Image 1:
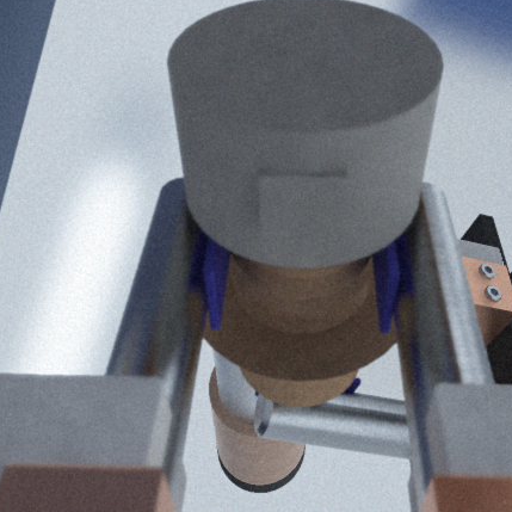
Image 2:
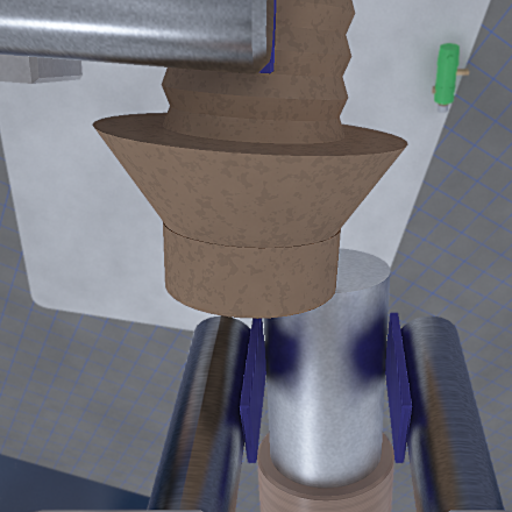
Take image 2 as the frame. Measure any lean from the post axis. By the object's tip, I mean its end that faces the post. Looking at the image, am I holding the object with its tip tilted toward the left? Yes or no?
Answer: Yes

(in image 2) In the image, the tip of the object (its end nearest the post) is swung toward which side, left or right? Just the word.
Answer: left

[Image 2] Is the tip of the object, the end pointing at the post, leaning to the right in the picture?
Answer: No

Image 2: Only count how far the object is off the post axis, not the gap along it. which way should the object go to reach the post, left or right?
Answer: right

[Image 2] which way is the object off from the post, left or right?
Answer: left

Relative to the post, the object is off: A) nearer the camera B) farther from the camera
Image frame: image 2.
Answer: A

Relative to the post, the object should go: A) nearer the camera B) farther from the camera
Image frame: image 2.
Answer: B

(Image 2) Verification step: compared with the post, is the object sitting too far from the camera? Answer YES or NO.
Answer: NO
